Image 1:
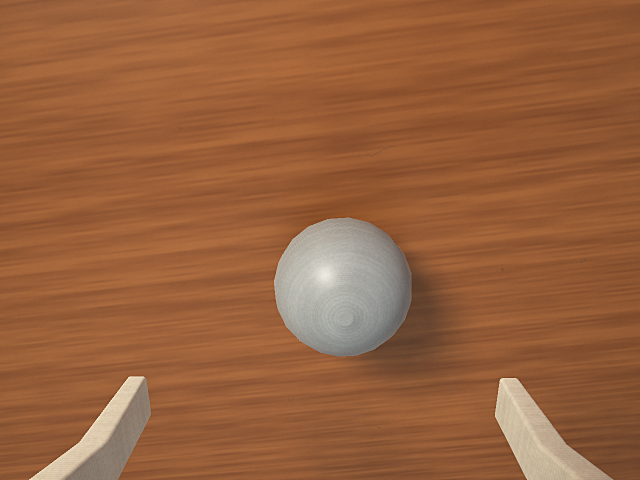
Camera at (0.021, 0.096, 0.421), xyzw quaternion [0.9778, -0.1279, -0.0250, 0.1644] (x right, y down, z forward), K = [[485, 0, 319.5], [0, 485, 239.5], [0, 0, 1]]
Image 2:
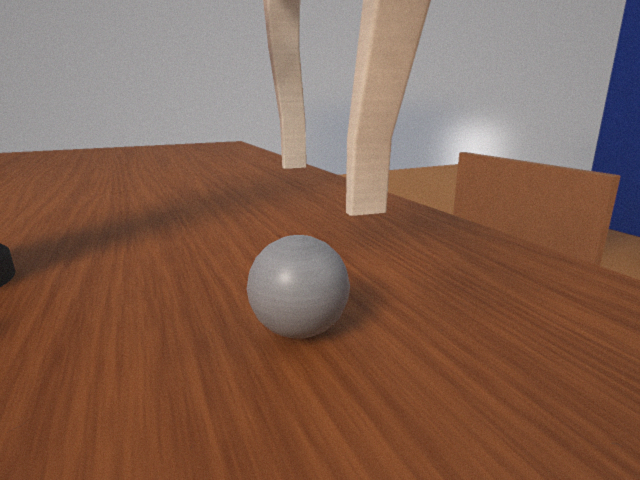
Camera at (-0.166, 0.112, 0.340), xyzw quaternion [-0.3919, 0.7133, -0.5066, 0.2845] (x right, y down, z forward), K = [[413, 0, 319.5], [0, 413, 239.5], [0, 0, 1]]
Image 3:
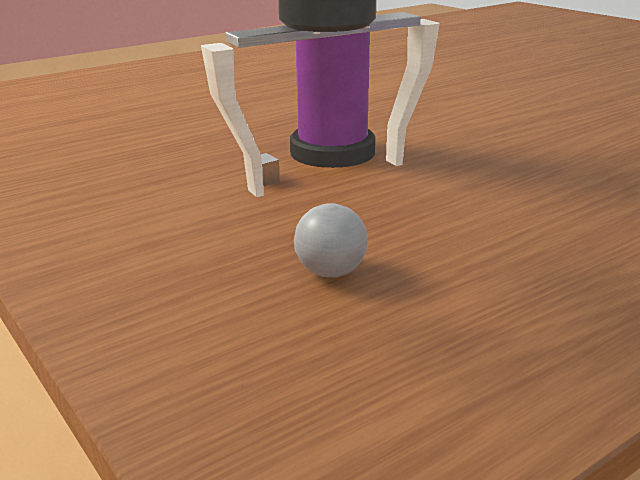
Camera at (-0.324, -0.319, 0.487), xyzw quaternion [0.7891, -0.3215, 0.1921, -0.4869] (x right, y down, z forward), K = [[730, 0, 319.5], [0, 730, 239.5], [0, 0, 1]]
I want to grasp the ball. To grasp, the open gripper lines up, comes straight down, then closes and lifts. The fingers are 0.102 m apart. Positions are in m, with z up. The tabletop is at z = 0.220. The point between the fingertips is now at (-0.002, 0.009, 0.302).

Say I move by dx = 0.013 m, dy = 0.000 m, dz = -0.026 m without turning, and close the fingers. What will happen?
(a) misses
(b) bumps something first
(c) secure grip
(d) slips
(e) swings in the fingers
a

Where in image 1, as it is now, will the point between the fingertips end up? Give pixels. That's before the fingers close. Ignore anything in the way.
(360, 340)

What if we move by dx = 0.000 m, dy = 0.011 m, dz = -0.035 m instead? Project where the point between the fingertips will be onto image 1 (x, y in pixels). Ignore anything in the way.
(314, 309)

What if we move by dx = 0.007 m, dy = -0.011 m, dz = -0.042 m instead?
(347, 345)
